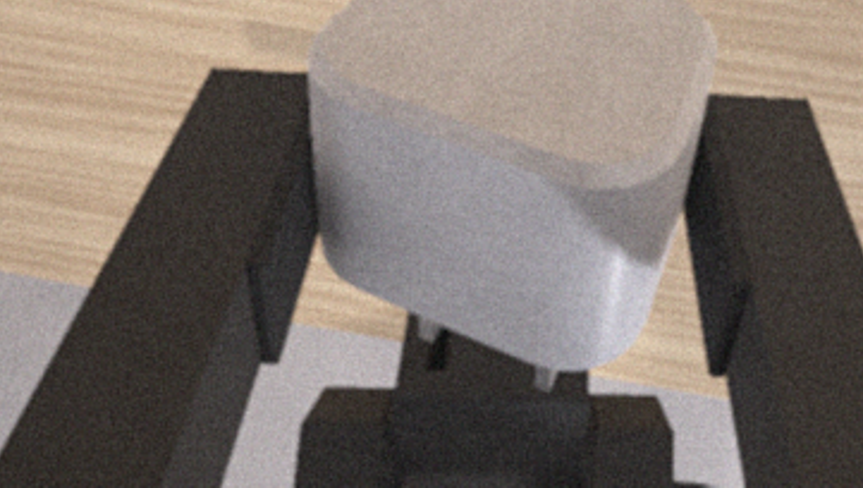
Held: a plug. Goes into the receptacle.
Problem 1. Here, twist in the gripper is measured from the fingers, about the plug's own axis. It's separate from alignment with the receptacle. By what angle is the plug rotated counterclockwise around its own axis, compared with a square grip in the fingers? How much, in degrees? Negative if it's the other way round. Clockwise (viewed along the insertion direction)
-21.4
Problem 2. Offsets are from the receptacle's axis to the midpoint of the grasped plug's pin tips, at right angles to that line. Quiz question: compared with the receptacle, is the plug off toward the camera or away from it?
Toward it
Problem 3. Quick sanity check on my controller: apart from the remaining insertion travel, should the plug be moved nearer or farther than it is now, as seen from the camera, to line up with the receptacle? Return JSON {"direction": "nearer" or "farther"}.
{"direction": "farther"}
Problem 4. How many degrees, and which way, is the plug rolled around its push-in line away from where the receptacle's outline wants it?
21.4° clockwise.
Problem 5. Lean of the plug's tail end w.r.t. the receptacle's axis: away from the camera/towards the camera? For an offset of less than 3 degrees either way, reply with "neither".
neither
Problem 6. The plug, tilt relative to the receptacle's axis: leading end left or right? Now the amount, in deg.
Left, 0.9 degrees
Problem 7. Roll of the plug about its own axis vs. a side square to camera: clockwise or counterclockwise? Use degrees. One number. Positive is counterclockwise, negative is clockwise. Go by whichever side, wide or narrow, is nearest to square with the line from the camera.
-20.4
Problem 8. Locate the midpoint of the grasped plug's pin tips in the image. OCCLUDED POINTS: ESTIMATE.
(495, 339)
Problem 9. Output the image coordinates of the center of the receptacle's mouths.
(496, 340)
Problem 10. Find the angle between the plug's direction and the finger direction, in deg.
90.1 degrees
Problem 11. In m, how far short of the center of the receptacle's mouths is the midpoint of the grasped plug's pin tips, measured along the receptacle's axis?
0.0085 m
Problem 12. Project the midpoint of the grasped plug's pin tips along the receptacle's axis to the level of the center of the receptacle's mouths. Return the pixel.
(492, 387)
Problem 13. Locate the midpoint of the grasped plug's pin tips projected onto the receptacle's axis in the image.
(499, 292)
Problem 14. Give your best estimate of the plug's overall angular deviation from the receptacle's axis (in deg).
0.9 degrees
